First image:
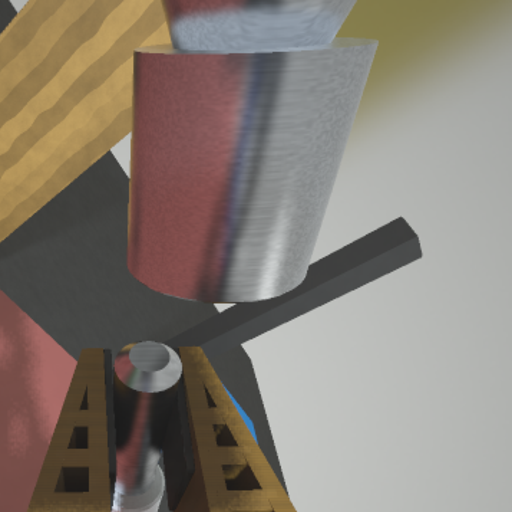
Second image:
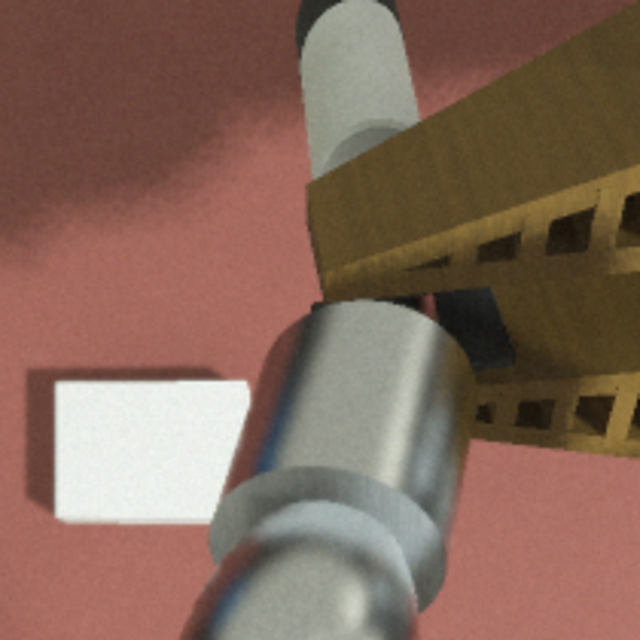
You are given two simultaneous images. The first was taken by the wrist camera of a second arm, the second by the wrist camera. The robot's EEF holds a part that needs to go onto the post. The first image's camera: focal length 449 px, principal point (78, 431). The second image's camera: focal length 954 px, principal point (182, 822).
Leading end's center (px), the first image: (212, 264)
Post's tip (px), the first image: (149, 356)
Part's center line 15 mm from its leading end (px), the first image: (236, 120)
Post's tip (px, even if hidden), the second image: (403, 382)
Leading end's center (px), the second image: (365, 400)
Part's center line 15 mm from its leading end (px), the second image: (336, 511)
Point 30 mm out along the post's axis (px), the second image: (436, 588)
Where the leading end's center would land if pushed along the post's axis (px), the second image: (356, 329)
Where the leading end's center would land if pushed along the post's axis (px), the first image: (195, 328)
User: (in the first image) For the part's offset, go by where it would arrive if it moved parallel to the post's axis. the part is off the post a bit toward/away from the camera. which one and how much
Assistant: away, 6.9 mm
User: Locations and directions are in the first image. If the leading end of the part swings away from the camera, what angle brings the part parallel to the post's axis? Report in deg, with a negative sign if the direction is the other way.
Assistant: 14
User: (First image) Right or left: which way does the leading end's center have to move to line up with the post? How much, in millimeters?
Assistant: 5.6 mm left
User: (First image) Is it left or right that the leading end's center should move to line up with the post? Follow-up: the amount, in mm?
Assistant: 5.6 mm left
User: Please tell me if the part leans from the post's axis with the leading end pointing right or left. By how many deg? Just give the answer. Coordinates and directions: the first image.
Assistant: 5 deg right
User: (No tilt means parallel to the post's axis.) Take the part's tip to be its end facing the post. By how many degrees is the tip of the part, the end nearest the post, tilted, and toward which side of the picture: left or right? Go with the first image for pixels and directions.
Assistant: 5° to the right
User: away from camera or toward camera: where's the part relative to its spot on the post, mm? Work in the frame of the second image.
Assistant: toward camera, 7.9 mm
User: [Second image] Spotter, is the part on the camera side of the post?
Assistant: Yes
